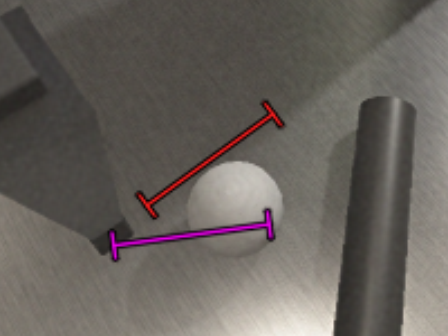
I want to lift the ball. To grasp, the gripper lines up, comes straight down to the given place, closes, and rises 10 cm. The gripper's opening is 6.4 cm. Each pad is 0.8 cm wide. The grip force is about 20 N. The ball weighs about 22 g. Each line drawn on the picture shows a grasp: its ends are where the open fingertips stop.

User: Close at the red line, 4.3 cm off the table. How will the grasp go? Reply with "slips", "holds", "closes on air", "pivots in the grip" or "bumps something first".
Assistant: closes on air
